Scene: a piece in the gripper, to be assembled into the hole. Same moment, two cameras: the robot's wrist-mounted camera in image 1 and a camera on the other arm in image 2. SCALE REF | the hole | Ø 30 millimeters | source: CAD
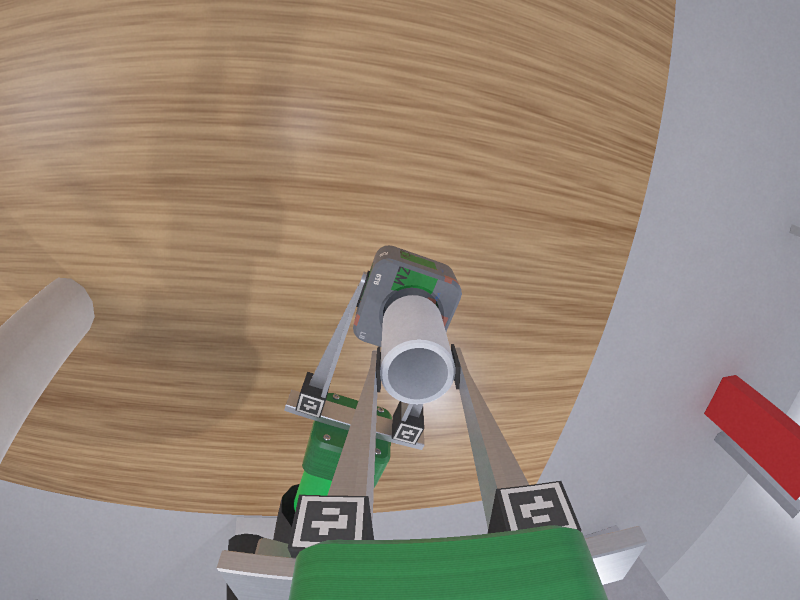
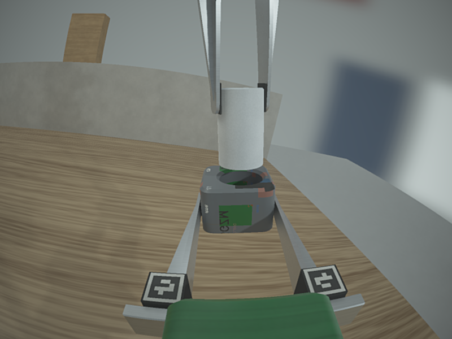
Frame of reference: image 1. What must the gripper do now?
It's lined up and straight, so push it straight in.
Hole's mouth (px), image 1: [411, 316]
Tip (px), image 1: [412, 323]
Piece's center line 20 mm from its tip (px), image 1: [414, 341]
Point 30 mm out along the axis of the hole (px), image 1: [414, 341]
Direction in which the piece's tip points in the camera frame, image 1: [-0.02, -0.35, 0.94]
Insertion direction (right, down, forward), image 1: [-0.02, -0.35, 0.94]
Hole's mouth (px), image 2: [240, 175]
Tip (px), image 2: [240, 162]
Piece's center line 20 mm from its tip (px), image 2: [240, 133]
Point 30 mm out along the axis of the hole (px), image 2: [240, 132]
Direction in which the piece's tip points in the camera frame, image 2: [0.02, 0.94, 0.33]
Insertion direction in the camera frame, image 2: [0.02, 0.94, 0.33]
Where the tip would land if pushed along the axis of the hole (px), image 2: [240, 175]
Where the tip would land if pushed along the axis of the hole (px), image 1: [411, 315]
